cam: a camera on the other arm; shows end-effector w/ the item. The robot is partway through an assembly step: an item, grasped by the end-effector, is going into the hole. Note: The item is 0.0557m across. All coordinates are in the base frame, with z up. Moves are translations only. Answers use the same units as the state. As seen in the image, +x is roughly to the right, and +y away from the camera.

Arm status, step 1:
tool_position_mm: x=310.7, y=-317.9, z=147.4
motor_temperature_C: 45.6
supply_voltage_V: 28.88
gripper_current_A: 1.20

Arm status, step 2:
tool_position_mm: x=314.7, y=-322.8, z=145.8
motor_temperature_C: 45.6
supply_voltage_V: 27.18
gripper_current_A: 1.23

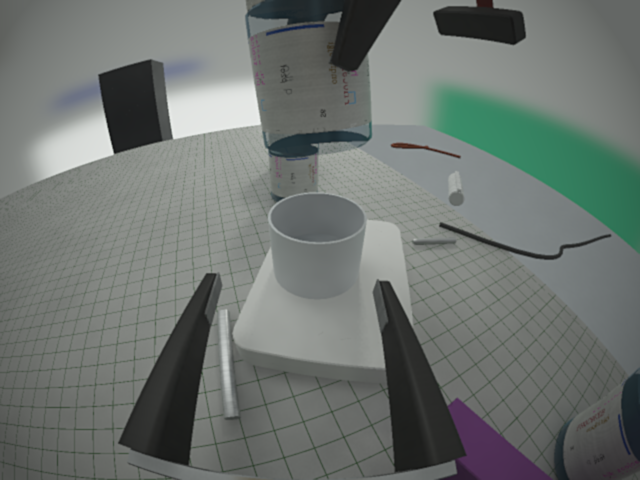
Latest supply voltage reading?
27.18 V

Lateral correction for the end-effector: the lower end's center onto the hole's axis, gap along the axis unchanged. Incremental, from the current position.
x=0.1, y=1.6, z=0.0

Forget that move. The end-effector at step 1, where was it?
x=310.7, y=-317.9, z=147.4

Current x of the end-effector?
314.7
